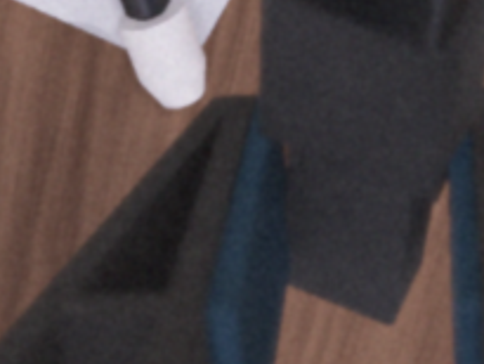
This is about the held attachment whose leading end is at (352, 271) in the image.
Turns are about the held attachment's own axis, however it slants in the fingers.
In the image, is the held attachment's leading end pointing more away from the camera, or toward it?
Away
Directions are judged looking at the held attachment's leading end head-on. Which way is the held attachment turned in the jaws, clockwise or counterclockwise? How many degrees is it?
Counterclockwise, 22 deg
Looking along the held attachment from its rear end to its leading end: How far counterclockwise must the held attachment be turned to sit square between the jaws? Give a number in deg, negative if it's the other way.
+22
